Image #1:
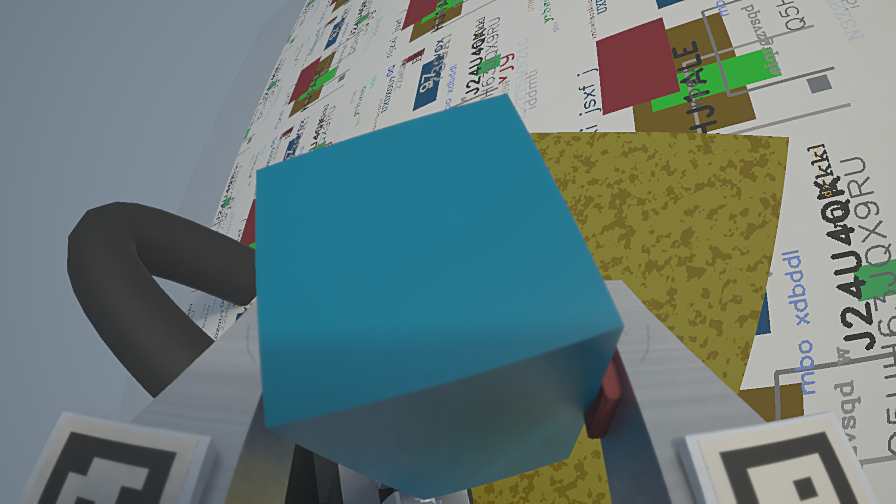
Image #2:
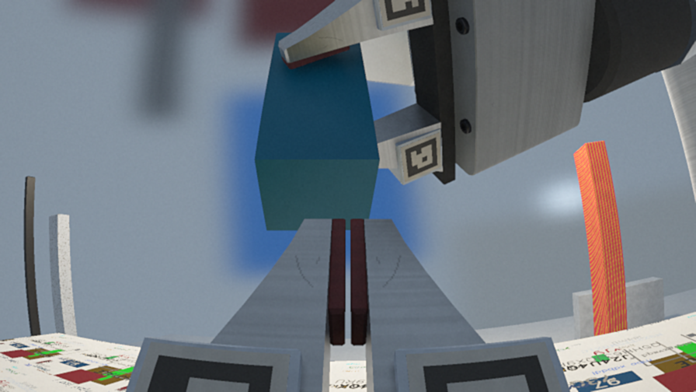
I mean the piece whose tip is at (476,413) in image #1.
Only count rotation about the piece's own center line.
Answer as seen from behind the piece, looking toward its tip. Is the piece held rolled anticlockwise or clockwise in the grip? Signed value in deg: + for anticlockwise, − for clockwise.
+14
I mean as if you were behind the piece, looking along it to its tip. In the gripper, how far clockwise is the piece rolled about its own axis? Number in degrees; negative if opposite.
-14
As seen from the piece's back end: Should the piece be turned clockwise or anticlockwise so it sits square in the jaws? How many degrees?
Clockwise, 14 deg
